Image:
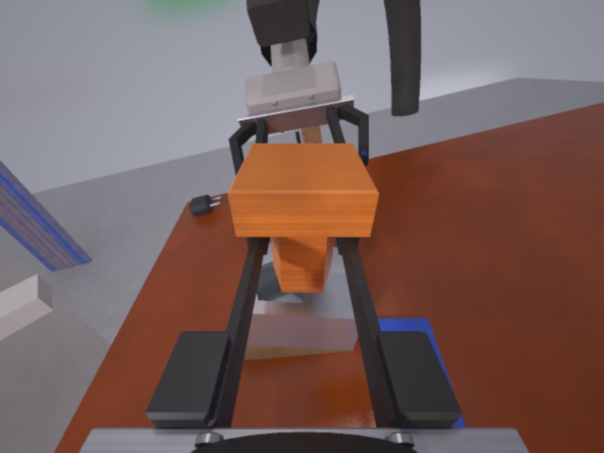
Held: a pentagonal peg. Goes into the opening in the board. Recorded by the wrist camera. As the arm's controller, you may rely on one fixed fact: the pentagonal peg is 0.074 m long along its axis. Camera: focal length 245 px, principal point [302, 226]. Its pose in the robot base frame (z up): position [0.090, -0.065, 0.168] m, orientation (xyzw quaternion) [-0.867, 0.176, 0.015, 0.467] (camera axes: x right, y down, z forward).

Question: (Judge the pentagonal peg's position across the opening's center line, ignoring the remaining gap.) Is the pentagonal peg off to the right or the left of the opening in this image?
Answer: The right
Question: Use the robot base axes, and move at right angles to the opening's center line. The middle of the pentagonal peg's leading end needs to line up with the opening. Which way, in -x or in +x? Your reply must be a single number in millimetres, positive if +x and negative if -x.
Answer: -11.0
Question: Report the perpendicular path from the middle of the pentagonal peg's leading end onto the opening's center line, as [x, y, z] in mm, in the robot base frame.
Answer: [-11.0, 6.6, 3.4]
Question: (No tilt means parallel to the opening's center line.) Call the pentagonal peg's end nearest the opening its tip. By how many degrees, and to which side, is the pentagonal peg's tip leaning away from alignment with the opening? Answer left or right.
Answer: 4 degrees, right
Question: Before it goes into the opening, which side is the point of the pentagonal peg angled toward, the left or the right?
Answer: It's angled toward the right.
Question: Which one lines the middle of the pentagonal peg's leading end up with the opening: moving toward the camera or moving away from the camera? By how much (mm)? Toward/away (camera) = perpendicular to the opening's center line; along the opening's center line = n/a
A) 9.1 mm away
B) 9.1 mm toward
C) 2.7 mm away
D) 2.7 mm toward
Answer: C
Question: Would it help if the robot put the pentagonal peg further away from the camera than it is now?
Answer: Yes
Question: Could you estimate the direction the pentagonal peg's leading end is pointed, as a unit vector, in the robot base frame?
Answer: [-0.18, 0.08, -0.98]
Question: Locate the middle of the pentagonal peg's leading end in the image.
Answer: [302, 271]
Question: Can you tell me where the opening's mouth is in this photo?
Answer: [282, 279]
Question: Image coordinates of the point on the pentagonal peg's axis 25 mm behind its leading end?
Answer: [302, 241]
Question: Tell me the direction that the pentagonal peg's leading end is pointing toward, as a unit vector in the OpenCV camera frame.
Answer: [0.00, 0.81, 0.59]
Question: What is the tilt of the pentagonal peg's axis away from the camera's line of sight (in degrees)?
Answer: 43
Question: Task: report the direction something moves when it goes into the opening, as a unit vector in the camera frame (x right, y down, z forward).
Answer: [-0.07, 0.81, 0.58]
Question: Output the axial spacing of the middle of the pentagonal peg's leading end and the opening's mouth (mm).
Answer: 11.2
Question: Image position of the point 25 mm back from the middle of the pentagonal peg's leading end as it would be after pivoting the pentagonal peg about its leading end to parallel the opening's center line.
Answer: [305, 241]
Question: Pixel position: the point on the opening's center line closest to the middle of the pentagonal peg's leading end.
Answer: [282, 267]
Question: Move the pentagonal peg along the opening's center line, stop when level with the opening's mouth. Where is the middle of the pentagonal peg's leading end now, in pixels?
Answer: [301, 283]
